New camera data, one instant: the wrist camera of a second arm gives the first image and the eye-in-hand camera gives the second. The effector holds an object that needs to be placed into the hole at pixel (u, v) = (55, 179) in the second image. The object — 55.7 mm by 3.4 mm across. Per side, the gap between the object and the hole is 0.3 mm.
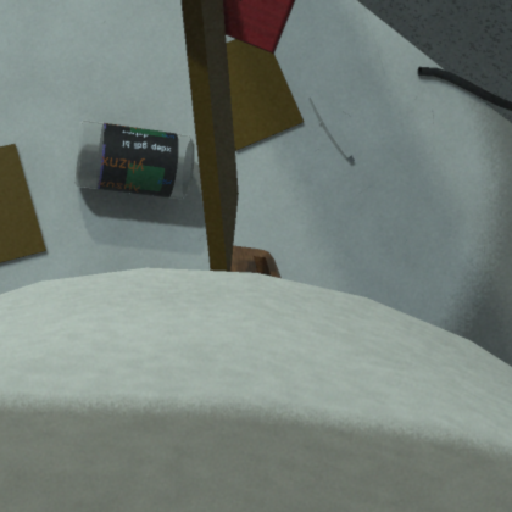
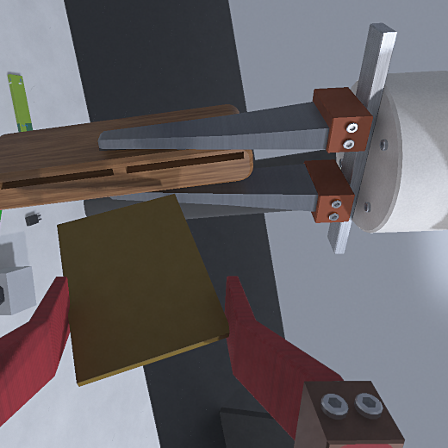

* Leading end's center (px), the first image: (227, 235)
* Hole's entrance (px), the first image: (264, 275)
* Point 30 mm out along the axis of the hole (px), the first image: (279, 168)
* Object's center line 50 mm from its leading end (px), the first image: (206, 9)
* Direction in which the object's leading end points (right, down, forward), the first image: [0.10, 0.88, 0.47]
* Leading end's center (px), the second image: (117, 210)
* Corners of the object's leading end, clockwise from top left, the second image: (56, 224), (174, 193), (175, 198), (58, 229)
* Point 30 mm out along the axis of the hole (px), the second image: (39, 218)
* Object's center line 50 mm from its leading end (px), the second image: (142, 304)
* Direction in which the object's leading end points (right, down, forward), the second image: [-0.30, -0.68, 0.67]
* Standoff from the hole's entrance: 14.5 mm
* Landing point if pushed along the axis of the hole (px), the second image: (120, 192)
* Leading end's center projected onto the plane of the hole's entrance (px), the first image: (220, 293)
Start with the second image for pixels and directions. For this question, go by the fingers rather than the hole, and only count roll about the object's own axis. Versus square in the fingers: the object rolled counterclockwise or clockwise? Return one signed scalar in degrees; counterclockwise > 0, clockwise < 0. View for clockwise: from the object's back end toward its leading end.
+4
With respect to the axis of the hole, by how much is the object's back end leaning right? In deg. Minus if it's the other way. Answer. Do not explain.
+18
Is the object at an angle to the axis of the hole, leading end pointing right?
No
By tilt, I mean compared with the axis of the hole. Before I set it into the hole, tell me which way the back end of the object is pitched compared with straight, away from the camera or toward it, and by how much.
Away from the camera by 4°
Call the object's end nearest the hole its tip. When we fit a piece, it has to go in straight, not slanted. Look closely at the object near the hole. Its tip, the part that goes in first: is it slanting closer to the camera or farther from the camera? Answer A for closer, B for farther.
A
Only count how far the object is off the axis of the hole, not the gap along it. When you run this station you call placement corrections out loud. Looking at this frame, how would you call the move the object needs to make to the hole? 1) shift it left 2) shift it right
1
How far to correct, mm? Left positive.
31.5 mm
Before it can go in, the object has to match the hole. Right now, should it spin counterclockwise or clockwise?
counterclockwise
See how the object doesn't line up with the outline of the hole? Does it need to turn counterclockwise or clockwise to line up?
counterclockwise
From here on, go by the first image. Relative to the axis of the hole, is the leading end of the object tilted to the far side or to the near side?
Far side
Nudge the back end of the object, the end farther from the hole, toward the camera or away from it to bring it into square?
Away from it
